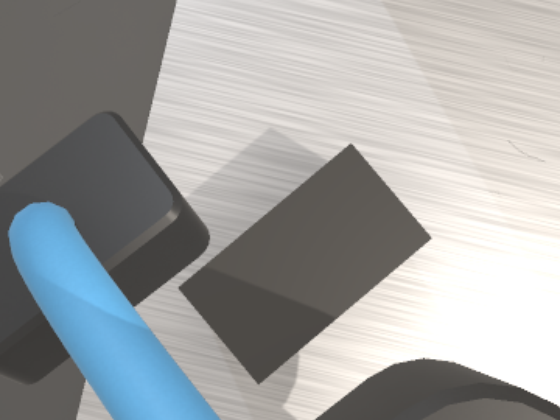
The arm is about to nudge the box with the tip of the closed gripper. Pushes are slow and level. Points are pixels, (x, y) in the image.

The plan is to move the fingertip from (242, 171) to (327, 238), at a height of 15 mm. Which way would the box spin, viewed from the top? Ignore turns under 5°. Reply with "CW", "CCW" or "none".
CW
